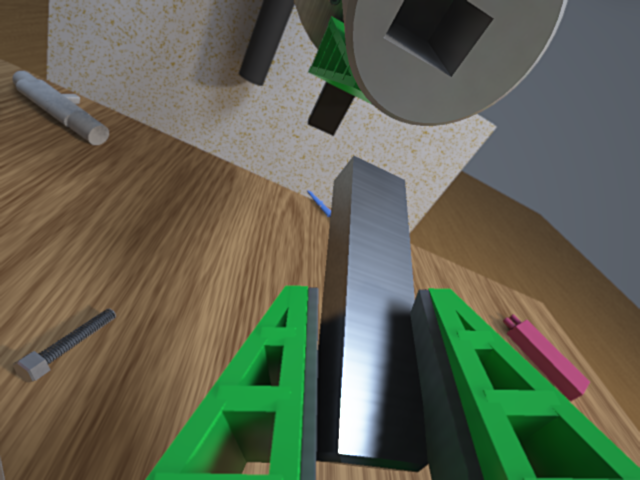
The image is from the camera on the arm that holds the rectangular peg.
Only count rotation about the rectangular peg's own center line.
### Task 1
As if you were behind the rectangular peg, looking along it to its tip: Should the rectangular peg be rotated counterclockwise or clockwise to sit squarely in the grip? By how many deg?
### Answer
26° counterclockwise
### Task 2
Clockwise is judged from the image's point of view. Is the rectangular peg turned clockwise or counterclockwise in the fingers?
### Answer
clockwise
